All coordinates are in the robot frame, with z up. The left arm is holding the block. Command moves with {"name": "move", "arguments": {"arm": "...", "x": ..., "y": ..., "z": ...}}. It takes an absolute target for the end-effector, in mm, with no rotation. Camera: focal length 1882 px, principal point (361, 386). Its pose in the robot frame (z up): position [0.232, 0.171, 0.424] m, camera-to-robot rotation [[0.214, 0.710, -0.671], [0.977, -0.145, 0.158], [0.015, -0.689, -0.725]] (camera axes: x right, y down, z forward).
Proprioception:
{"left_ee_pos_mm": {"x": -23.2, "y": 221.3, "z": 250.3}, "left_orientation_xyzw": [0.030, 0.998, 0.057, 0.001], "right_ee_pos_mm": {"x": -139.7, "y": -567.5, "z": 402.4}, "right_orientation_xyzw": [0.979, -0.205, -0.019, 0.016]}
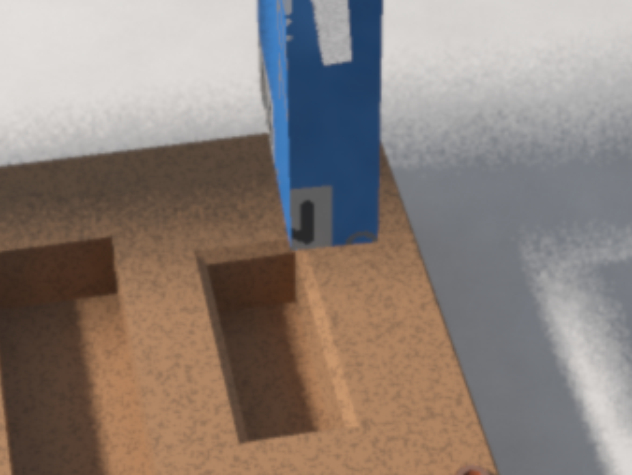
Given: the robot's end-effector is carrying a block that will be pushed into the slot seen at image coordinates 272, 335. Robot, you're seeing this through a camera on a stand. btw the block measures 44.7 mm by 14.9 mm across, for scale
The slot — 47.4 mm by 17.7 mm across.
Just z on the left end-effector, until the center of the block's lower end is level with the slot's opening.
{"name": "move", "arguments": {"arm": "left", "x": -23.2, "y": 221.3, "z": 218.4}}
